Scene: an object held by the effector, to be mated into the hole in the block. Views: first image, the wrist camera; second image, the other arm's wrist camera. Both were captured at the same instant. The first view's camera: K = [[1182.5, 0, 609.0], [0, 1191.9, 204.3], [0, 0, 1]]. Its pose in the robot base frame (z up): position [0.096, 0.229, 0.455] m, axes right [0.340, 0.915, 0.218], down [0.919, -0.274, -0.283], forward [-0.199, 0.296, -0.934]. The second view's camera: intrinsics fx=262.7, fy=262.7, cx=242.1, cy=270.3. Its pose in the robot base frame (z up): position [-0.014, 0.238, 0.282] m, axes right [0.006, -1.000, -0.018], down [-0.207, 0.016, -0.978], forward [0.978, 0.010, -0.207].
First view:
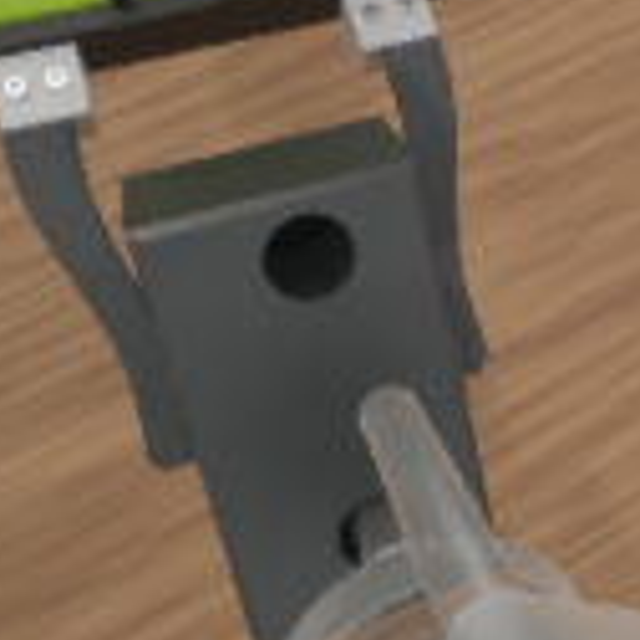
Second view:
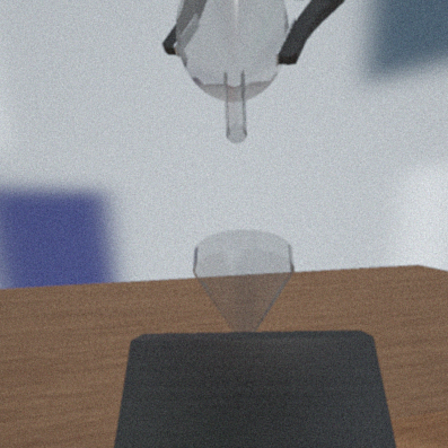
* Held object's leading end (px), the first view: [387, 411]
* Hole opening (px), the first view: [310, 257]
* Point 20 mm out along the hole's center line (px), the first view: [329, 302]
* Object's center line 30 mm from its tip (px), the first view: [465, 573]
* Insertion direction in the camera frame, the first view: [-0.38, -0.31, 0.87]
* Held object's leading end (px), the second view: [236, 134]
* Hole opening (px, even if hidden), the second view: [239, 339]
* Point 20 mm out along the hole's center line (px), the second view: [239, 266]
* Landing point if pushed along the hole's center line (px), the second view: [237, 336]
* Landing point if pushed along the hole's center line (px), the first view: [305, 231]
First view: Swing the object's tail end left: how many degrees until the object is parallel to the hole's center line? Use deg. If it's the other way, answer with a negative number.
1
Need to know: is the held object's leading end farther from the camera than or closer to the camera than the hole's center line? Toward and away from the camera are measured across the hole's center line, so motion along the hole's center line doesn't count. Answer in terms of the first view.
Closer
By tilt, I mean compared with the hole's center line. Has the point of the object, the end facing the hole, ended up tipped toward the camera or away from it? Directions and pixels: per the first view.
Toward the camera
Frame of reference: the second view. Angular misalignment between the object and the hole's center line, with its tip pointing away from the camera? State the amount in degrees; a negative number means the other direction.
-6
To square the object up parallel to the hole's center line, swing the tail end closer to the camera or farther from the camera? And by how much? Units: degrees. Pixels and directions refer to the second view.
Closer, 6°
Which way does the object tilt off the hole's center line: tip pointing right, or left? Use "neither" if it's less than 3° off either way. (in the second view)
neither
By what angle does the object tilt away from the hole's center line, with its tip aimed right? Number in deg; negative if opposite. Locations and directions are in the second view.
1
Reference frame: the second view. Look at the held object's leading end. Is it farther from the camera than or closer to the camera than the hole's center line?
Closer
